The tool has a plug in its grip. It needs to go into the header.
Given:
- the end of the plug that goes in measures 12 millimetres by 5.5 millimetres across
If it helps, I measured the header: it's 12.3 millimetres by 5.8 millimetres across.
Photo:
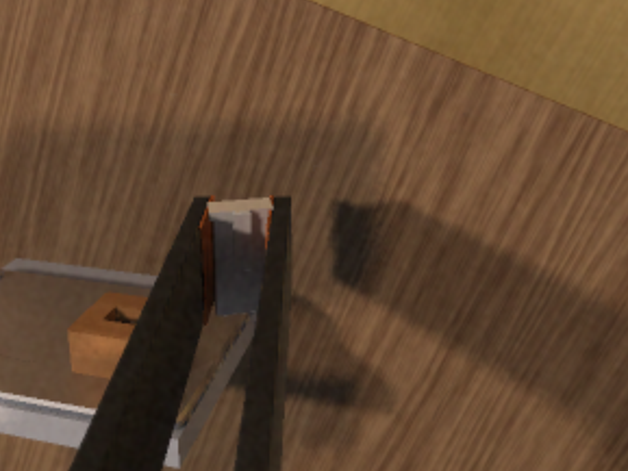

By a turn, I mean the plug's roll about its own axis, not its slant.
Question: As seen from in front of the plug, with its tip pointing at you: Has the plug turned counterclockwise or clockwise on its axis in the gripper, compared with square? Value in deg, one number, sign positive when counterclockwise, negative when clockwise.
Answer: -13
